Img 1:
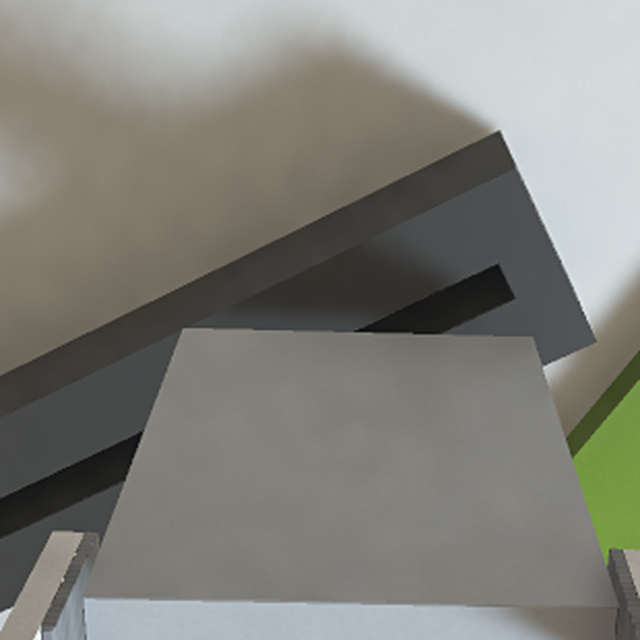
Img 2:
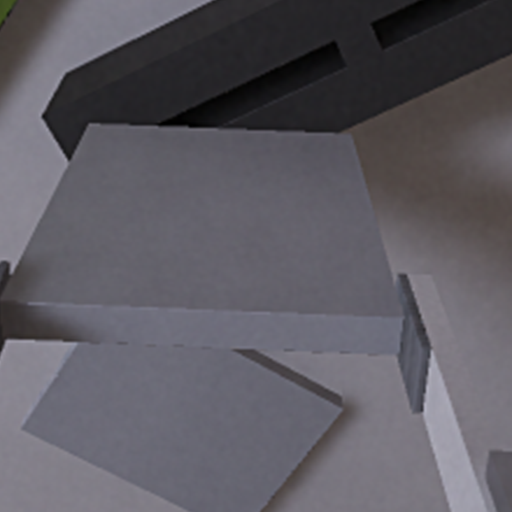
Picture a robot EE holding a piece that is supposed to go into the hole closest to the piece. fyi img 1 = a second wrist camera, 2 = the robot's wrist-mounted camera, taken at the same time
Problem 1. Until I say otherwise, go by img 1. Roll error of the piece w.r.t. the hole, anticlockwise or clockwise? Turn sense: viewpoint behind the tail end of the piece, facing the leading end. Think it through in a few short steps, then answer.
Across its leading end, its midline runs from (183, 344) to (531, 353)
Matched to the hole, that would run from (207, 420) to (516, 275)
So it's rolled about 29° clockwise
Final answer: Clockwise
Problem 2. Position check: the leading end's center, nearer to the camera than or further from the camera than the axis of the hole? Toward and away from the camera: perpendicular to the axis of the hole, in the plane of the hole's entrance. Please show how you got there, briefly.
Img 1: leading end at (358, 349), hole at (354, 352)
Img 2: leading end at (219, 141), hole at (224, 108)
Let g be the gap along the axis, d the offset away from img 1's camera, and s the offset to the right in img 1
s ≈ 0.7 mm
In img 1 it looks -0.6 mm out along the axis: 0.36 g + 0.93 d = -0.6
In img 2 it looks 7.4 mm out along the axis: 0.34 g - 0.94 d - 0.05 s = 7.4
Solving: g = 9.7 mm, d = -4.4 mm
Final answer: Nearer
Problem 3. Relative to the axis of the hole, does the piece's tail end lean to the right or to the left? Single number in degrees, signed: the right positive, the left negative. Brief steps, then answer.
Leading end at (358, 349)
50 mm back along its center line: (354, 494)
If it were straight, that would be at (347, 484)
The difference has a component of 8.1 px to the right
At about 7.58 px/mm, that's 8.1 / 7.58 = 1.1 mm
Its tail end leans asin(1.1 / 50) = 1° that way, so its leading end points to the left
Final answer: 1
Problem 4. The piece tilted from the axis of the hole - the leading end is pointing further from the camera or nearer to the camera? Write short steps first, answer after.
Leading end at (358, 349)
50 mm back along its center line: (354, 494)
If it were straight, that would be at (347, 484)
The difference has a component of 9.9 px further from the camera
At about 6.77 px/mm, that's 9.9 / 6.77 = 1.5 mm
Its tail end leans asin(1.5 / 50) = 2° that way, so its leading end points nearer to the camera
Final answer: Nearer
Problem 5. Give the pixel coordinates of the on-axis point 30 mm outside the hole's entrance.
(348, 421)
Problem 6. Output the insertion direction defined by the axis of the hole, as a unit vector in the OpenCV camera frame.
[0.00, -0.37, 0.93]
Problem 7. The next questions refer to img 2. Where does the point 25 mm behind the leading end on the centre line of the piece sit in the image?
(215, 184)
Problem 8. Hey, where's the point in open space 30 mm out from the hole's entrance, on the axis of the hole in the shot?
(223, 158)
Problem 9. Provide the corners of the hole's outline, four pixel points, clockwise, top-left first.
(106, 148), (335, 40), (347, 67), (120, 173)
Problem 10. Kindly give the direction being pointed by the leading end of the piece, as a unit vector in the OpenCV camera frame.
[0.02, -0.34, 0.94]
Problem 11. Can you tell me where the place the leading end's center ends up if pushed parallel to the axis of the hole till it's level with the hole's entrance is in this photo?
(220, 126)
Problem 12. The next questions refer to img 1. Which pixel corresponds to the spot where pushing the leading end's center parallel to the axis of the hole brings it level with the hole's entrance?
(359, 329)
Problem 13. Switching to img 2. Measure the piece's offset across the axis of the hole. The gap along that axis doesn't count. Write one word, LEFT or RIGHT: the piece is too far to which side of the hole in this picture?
LEFT
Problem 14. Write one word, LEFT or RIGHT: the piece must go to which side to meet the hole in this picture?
RIGHT
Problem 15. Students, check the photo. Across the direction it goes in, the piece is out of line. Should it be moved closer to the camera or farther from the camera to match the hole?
Closer
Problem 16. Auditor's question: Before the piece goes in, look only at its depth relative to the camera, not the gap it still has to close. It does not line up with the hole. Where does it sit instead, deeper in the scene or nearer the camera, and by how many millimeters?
Deeper in the scene, 4.4 mm
